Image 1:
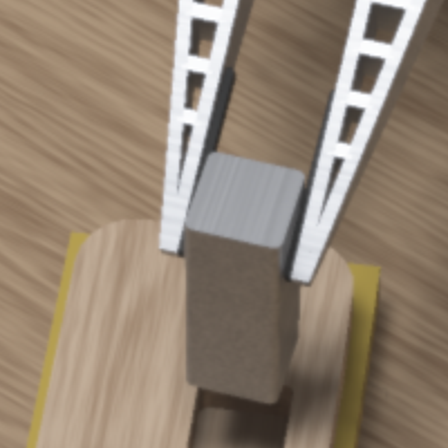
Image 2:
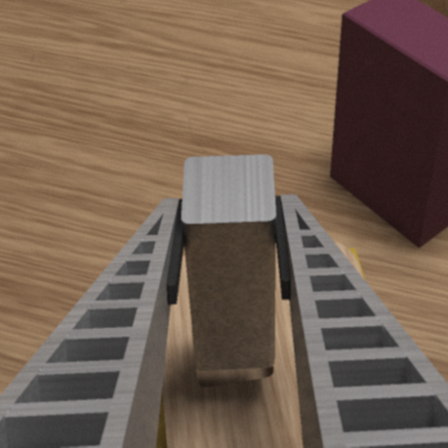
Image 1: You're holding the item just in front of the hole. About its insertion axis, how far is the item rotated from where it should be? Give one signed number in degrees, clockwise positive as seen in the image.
+8°
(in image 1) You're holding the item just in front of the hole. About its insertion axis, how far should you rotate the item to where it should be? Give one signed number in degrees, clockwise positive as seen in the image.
-8°
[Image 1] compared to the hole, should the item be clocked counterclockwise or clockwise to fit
counterclockwise
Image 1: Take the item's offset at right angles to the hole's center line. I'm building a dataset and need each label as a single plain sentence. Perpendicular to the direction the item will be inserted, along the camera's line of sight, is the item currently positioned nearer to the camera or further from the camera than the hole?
It is positioned further from the camera.
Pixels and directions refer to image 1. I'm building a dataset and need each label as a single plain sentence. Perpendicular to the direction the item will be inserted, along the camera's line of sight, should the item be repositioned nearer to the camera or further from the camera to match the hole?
It should be repositioned nearer to the camera.
